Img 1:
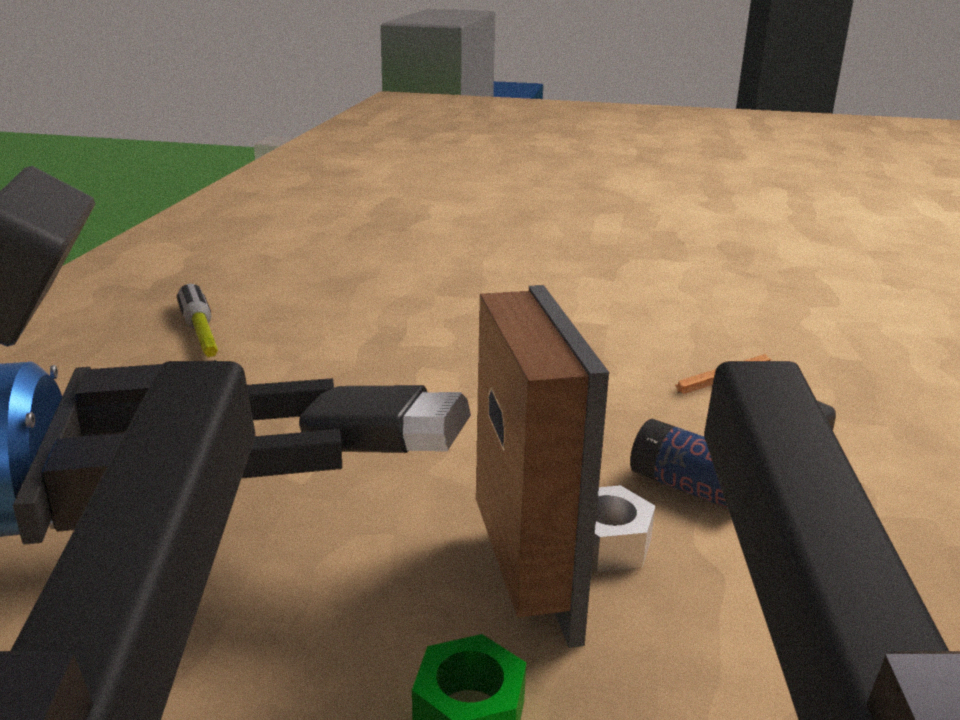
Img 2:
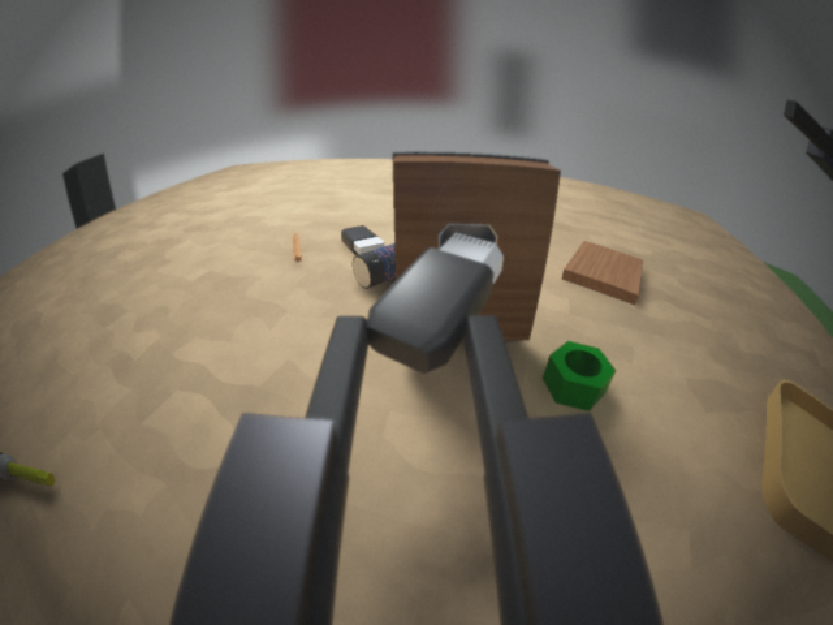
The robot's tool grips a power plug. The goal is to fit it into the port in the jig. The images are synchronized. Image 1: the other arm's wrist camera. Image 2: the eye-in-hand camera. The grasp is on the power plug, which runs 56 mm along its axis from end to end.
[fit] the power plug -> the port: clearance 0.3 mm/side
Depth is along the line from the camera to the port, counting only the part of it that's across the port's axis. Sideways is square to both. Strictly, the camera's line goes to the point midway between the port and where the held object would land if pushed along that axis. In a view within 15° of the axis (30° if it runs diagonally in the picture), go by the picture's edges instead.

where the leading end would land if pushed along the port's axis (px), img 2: (469,237)
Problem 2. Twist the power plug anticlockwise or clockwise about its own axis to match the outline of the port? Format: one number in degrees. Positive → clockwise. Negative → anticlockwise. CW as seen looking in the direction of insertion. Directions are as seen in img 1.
0.0
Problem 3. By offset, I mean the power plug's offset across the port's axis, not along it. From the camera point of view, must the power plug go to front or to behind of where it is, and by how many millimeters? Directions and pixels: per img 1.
To behind, 0.9 mm
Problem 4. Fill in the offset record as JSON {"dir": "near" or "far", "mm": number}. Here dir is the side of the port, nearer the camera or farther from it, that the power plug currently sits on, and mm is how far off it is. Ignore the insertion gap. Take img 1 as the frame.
{"dir": "near", "mm": 0.9}
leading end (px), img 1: (456,418)
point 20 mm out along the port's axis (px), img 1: (439,420)
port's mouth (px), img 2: (468,238)
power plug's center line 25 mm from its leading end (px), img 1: (391,418)
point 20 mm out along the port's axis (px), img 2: (475,257)
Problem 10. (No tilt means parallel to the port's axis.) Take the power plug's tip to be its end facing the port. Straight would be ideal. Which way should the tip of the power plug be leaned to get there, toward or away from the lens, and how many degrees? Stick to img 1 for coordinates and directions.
Away from the lens, 32.7°
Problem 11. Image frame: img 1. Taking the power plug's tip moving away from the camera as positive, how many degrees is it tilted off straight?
-32.7°
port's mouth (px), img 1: (496,415)
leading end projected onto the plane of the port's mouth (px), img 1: (496,415)
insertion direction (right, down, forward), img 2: [0.00, -0.55, 0.83]
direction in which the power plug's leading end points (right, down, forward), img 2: [0.51, -0.63, 0.59]
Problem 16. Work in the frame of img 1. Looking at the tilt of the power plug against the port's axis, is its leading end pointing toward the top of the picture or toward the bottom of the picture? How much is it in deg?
4.8° down
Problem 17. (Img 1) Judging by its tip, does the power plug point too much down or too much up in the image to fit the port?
down
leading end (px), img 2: (474,249)
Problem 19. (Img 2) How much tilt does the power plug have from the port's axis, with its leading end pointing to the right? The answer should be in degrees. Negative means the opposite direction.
33.0
